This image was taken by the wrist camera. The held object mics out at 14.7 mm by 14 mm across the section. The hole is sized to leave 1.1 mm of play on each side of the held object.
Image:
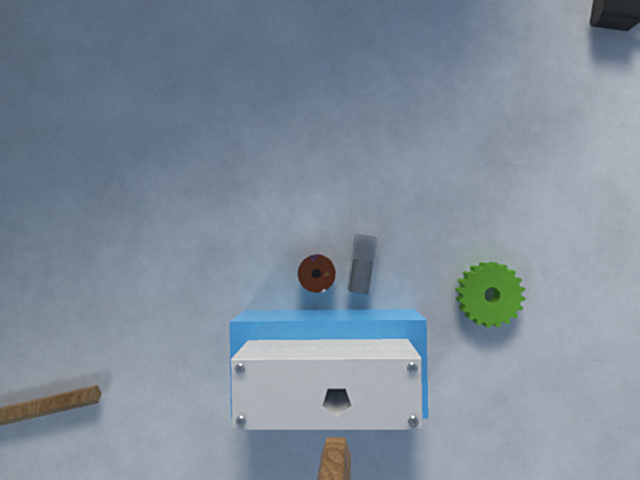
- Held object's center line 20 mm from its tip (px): (333, 470)
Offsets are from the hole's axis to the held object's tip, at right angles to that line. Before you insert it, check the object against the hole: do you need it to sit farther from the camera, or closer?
Closer
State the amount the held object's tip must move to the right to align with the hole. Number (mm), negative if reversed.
0
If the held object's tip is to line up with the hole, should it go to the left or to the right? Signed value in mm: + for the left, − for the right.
0
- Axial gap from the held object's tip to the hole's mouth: 41 mm
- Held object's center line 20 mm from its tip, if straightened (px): (336, 470)
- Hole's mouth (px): (336, 401)
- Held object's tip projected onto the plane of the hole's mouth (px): (336, 415)
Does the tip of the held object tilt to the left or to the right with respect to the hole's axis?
Right
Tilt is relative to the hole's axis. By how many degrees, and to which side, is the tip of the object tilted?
3° to the right
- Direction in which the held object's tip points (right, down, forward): [0.09, 0.01, 1.00]
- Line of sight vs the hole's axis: 20°
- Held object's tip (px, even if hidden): (336, 449)
